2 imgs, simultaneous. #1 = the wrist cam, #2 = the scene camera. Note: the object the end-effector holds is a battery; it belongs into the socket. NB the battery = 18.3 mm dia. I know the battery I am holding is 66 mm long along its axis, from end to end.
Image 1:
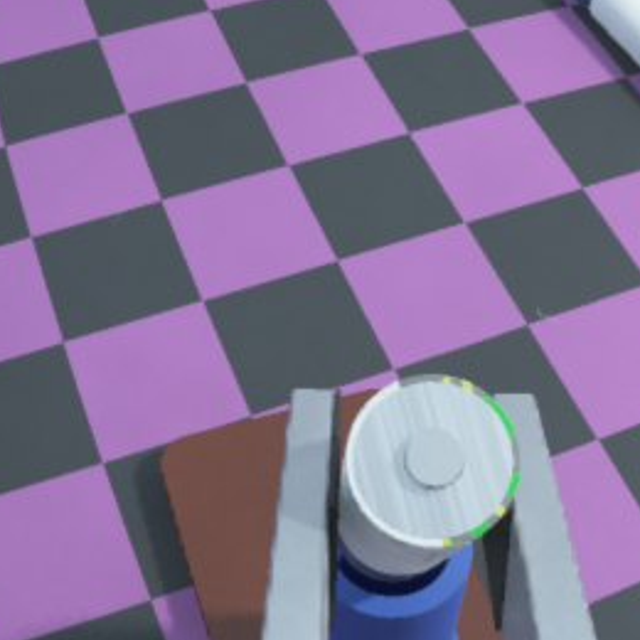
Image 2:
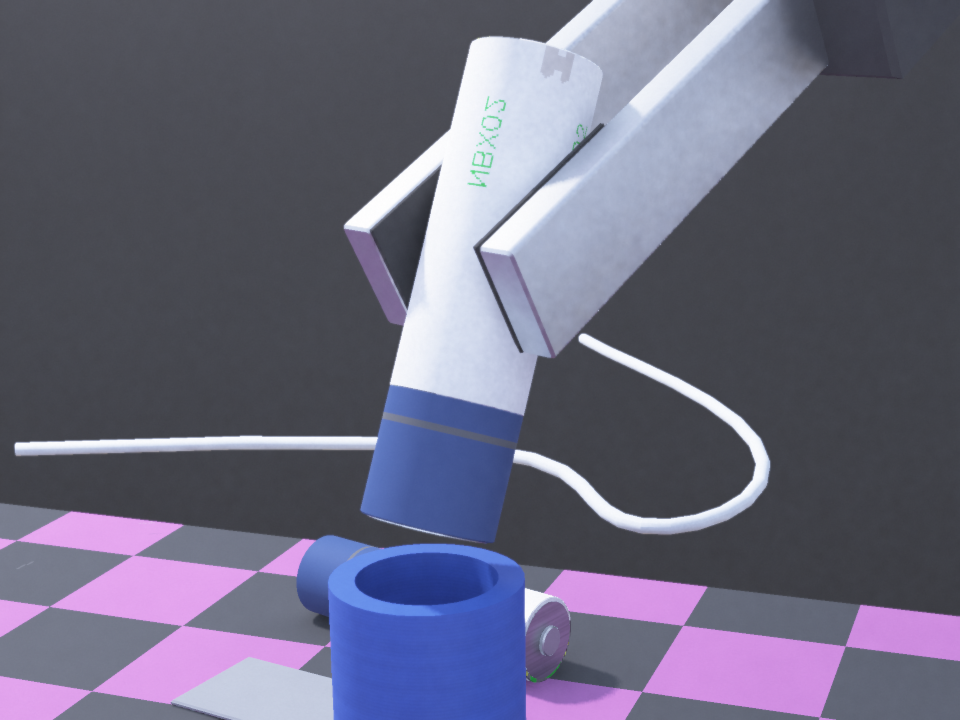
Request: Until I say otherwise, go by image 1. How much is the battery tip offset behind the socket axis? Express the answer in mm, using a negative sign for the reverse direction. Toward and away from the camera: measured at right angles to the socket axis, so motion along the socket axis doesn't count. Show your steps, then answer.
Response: Image 1: lower end at (392, 523), socket at (391, 542)
Image 2: lower end at (426, 528), socket at (426, 577)
Let g be the gap along the axis, d the offset away from image 1's camera, and s the offset to the right in image 1
s ≈ -0.1 mm
In image 1 it looks 3.0 mm out along the axis: 0.45 g + 0.89 d = 3.0
In image 2 it looks 6.5 mm out along the axis: 0.93 g - 0.22 d + 0.29 s = 6.5
Solving: g = 7.0 mm, d = -0.2 mm
=> -0.2
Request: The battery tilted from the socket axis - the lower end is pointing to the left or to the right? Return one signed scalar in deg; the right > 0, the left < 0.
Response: -3
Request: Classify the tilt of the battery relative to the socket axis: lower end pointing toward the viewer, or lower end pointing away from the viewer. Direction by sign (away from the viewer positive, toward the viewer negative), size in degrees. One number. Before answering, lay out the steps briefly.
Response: Lower end at (392, 523)
50 mm back along its center line: (421, 479)
If it were straight, that would be at (412, 331)
The difference has a component of 129.4 px toward the viewer
At about 7.06 px/mm, that's 129.4 / 7.06 = 18.3 mm
Its top leans asin(18.3 / 50) = 21° that way, so its lower end points away from the viewer
=> 21
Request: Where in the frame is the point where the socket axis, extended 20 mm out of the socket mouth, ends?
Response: (397, 481)
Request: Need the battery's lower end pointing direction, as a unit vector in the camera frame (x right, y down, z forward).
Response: [-0.11, 0.32, 0.94]
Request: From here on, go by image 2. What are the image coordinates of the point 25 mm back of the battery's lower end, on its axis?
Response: (469, 345)
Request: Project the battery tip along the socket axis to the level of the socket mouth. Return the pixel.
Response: (428, 577)
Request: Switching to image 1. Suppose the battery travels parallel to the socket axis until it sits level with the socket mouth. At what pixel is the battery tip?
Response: (390, 543)
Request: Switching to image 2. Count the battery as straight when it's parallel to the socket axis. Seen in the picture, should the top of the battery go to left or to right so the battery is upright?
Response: left
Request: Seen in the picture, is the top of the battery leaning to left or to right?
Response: right
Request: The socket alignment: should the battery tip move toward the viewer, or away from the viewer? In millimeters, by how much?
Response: 0.0 mm
